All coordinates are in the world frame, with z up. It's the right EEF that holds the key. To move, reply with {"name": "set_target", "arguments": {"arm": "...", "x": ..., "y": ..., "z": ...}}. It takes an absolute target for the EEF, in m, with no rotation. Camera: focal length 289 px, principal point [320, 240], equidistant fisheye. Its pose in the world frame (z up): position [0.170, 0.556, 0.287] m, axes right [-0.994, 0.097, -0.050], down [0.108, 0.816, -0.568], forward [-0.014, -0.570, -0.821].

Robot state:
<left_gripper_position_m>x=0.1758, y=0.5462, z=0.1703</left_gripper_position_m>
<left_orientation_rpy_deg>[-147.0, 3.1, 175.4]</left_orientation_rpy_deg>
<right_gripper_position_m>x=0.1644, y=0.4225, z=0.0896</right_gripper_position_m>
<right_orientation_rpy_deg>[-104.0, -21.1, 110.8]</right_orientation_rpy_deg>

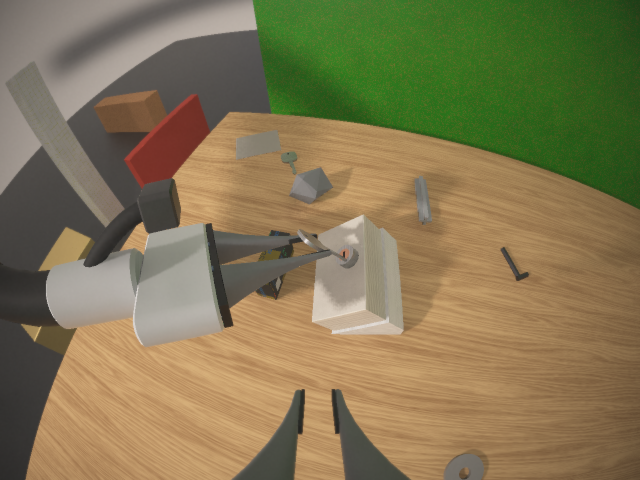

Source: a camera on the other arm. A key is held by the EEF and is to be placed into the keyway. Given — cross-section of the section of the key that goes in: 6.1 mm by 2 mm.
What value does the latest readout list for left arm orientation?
[-147.0, 3.1, 175.4]
